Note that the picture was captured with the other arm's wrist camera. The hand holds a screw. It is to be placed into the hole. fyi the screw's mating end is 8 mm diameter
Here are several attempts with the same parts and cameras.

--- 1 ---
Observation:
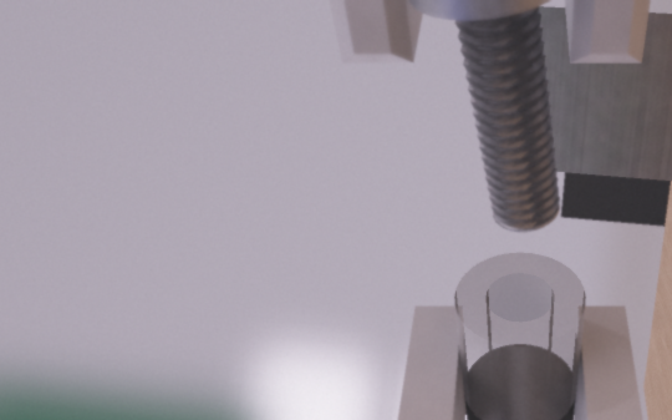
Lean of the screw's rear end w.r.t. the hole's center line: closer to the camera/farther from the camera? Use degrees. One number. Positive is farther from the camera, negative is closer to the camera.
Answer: 1
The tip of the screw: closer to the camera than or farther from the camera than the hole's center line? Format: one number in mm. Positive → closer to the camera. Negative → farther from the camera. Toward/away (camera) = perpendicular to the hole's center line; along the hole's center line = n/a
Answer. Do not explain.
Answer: -1.5
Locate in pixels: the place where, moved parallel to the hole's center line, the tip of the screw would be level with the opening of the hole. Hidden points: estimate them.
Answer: [526, 288]

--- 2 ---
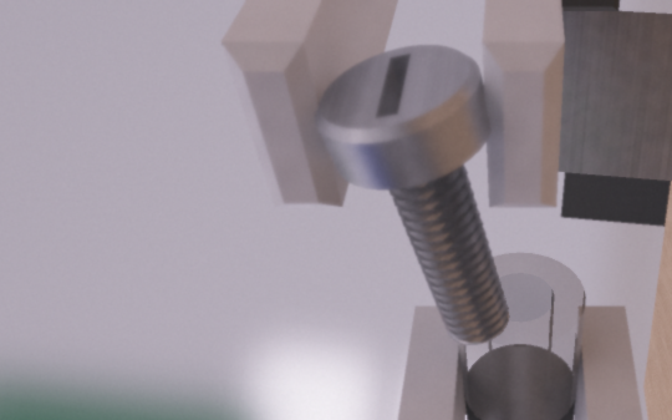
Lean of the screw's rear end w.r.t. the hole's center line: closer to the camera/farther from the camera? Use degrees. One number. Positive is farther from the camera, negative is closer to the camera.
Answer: 1
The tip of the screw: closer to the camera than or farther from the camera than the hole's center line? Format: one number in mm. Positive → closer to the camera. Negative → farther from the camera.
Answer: 5.7
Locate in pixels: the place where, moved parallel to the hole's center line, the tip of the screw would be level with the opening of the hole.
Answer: [479, 331]

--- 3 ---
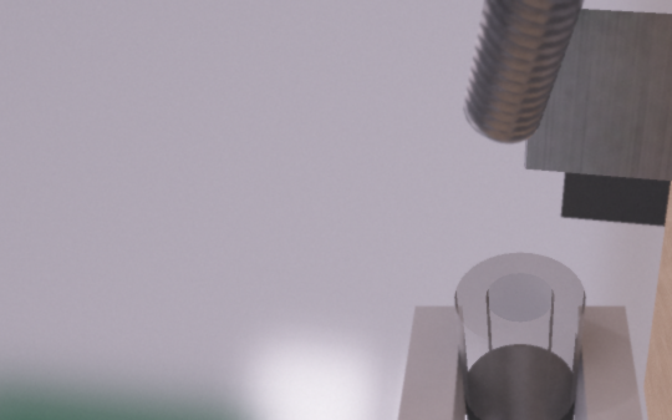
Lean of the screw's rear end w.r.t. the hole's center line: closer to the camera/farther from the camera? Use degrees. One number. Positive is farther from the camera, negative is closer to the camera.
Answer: -18
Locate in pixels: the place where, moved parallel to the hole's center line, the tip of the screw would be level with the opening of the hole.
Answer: [506, 296]

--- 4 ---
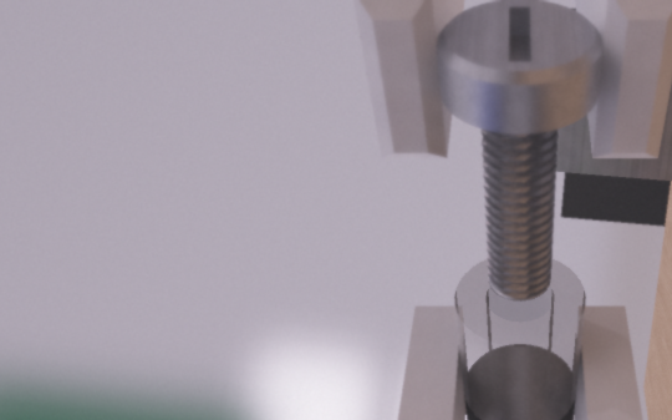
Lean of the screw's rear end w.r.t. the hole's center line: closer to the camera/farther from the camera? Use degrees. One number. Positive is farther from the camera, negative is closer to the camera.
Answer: 0
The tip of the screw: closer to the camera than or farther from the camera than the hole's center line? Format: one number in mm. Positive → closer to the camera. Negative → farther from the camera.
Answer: 0.0
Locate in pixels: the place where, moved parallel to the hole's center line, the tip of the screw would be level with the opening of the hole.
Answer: [519, 296]

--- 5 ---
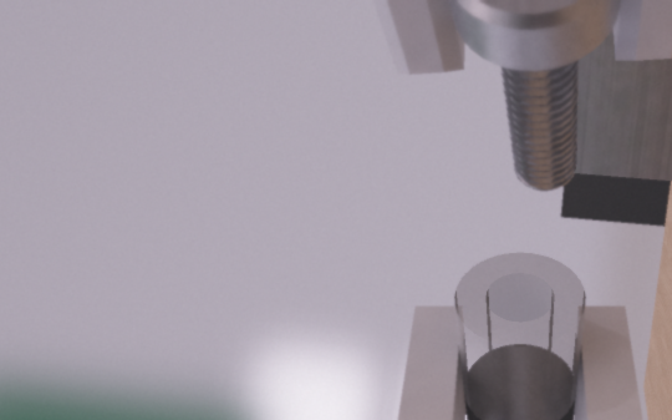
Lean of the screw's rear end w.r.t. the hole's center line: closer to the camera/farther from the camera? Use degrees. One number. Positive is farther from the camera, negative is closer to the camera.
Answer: -21
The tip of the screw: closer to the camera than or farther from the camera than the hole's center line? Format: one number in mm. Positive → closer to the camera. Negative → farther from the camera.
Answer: -11.3
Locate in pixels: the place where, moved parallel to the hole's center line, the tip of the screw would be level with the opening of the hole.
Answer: [543, 238]

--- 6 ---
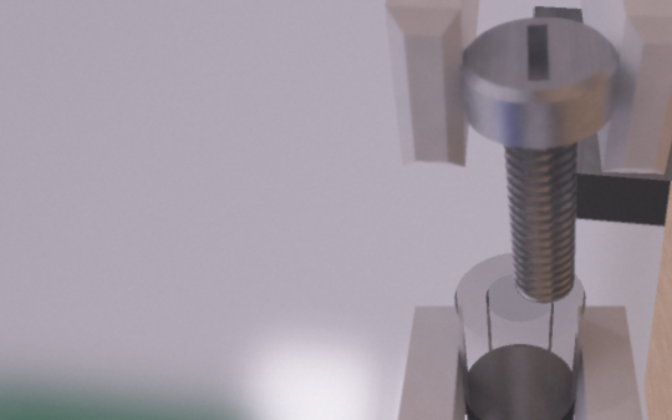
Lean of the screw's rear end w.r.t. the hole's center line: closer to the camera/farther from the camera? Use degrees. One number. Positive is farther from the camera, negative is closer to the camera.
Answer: -1
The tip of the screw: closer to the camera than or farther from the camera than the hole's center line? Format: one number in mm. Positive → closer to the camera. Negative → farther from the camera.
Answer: -2.3
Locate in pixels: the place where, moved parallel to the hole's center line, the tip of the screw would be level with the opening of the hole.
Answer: [544, 284]

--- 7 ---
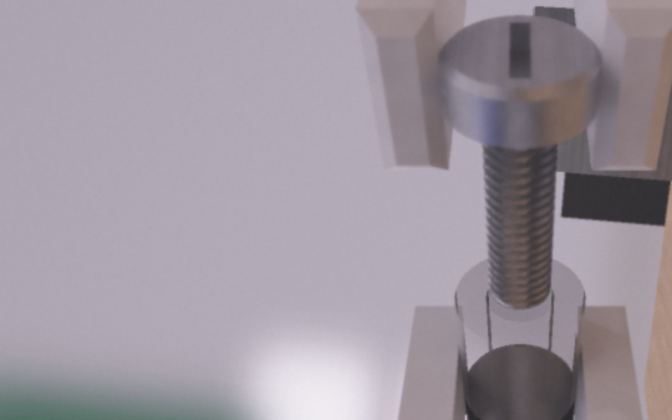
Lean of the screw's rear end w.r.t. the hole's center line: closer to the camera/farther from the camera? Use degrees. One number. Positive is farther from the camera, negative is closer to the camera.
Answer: 0
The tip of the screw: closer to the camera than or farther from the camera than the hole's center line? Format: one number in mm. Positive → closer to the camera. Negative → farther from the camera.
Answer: 0.0
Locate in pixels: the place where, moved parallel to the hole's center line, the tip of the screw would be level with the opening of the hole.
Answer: [520, 296]
